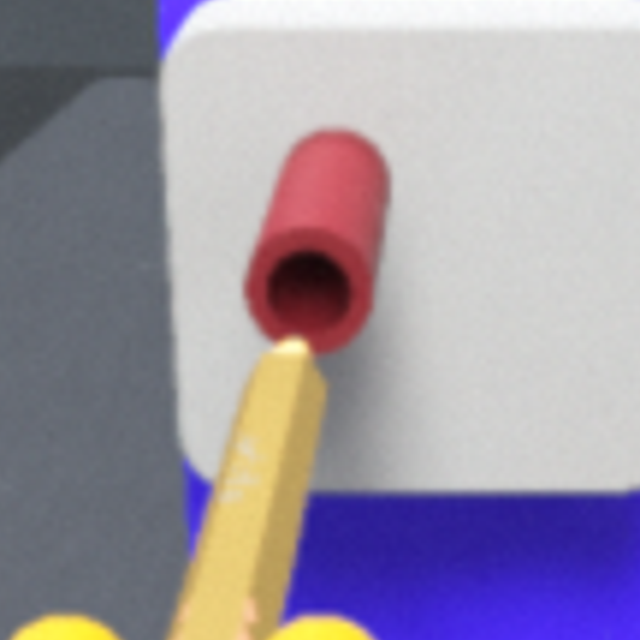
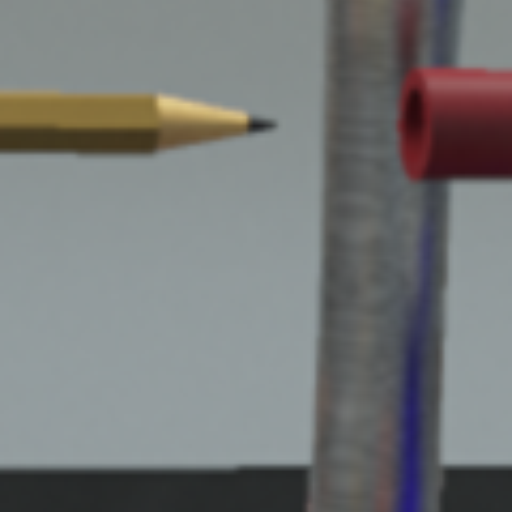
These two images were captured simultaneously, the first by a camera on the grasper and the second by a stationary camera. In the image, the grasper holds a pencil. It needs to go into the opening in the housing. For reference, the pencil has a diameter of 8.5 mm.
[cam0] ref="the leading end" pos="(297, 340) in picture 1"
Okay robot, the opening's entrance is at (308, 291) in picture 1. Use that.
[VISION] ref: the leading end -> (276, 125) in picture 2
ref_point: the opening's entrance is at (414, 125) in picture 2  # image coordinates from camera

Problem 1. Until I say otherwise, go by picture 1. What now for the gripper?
It's lined up and straight, so slide it straight in.
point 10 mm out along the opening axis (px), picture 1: (302, 316)
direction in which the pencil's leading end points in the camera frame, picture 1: [0.00, -0.42, 0.91]
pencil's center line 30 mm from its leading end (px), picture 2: (44, 123)
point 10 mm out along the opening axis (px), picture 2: (339, 124)
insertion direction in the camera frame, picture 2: [0.94, 0.02, 0.35]
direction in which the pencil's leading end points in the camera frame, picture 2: [0.94, 0.02, 0.35]
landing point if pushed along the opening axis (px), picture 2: (414, 126)
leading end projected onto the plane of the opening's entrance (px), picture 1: (309, 292)
